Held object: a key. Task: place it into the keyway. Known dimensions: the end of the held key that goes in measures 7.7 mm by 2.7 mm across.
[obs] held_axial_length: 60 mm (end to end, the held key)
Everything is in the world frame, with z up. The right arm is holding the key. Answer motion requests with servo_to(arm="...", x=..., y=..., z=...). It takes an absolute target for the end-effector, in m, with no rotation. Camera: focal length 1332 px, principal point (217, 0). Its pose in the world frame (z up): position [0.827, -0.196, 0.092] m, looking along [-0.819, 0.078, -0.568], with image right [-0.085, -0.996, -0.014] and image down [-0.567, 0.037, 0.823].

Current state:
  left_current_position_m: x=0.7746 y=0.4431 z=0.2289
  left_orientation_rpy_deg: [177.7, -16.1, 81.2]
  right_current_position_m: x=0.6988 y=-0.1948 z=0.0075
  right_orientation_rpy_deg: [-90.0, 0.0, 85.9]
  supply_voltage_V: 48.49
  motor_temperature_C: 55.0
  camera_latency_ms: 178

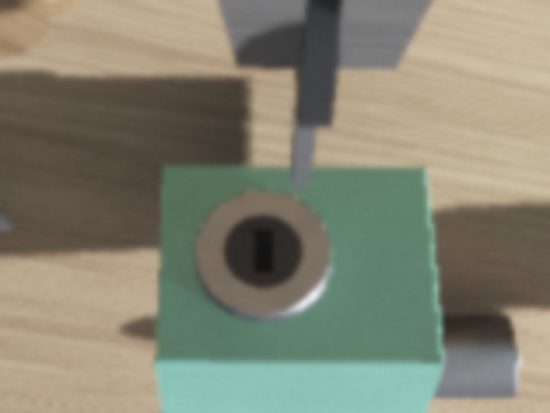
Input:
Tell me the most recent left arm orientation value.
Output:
[177.7, -16.1, 81.2]
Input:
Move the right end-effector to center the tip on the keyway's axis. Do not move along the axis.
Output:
servo_to(arm="right", x=0.6991, y=-0.1901, z=0.0000)
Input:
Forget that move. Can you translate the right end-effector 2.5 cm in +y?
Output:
servo_to(arm="right", x=0.6988, y=-0.1698, z=0.0075)
